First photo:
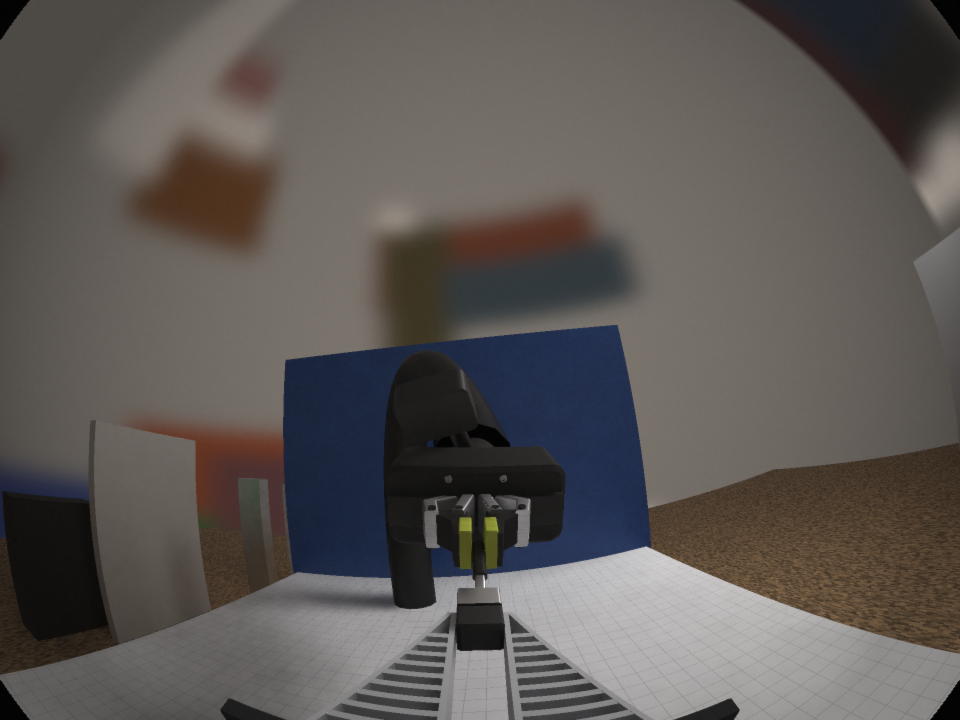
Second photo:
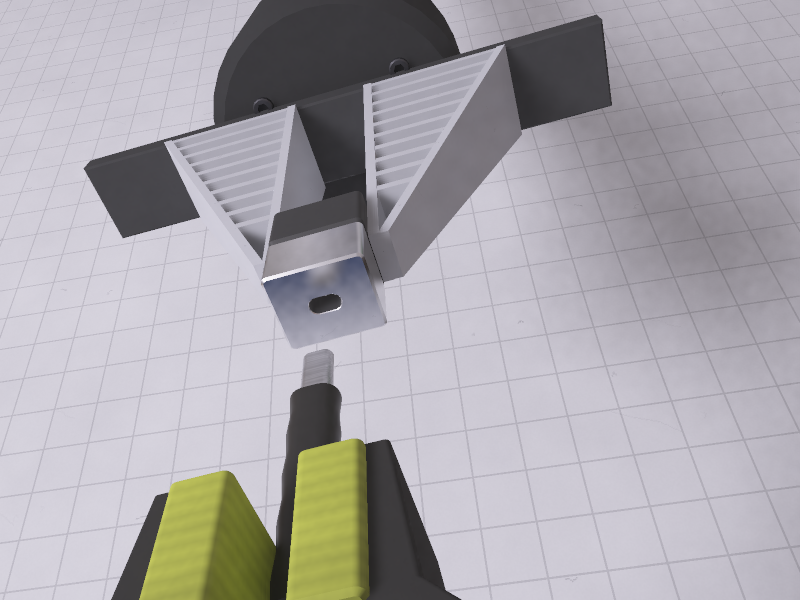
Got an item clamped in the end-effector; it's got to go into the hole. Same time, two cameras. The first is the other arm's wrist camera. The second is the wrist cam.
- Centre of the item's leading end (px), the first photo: [480, 588]
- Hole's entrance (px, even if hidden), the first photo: [478, 600]
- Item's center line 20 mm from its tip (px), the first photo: [479, 564]
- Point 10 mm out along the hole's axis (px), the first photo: [477, 586]
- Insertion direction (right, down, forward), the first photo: [0.03, 0.00, -1.00]
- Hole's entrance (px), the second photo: [325, 304]
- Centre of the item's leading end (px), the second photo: [318, 356]
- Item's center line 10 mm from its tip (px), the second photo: [315, 402]
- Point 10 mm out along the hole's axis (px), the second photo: [323, 342]
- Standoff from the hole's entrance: 10 mm
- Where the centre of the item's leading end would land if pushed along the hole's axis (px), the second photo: [321, 314]
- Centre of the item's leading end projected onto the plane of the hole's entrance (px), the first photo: [481, 603]

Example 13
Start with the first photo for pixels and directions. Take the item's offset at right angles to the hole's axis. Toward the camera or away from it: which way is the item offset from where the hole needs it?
Away

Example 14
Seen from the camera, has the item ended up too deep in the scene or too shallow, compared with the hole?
Too deep

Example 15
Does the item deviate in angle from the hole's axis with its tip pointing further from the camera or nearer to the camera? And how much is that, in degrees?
0°

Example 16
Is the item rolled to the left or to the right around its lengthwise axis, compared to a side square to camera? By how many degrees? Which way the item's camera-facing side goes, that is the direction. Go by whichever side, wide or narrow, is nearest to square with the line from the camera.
Unclear from this view: somewhere between 8° left and 20° right. I'd look again from closer, or from another side.

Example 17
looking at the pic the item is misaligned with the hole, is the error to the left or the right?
to the right

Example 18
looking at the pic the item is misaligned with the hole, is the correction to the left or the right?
to the left

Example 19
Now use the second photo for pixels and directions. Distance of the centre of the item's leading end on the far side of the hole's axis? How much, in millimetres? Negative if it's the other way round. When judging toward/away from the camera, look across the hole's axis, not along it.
2

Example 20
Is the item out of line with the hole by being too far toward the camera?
No
